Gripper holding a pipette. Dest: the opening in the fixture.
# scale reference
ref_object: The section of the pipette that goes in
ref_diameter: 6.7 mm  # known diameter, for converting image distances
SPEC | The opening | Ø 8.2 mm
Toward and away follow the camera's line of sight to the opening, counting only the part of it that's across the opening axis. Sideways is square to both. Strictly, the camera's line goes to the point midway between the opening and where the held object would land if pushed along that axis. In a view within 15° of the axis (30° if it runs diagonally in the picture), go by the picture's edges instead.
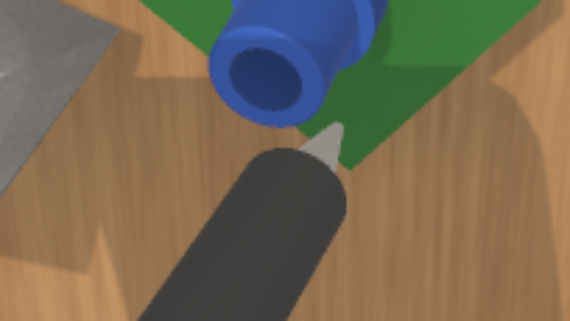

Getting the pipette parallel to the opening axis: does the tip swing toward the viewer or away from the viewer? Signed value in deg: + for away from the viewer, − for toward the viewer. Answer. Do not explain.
-6

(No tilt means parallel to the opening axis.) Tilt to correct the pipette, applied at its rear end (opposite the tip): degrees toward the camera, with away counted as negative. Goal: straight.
-6°

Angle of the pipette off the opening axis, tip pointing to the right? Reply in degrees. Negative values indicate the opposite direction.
4

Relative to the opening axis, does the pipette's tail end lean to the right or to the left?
left

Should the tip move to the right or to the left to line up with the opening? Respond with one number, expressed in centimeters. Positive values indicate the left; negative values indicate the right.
0.90
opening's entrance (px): (265, 80)
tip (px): (337, 127)
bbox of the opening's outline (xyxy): [229, 48, 302, 111]
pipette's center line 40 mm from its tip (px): (222, 308)
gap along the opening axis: 1.00 cm
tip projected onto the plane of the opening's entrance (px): (358, 82)
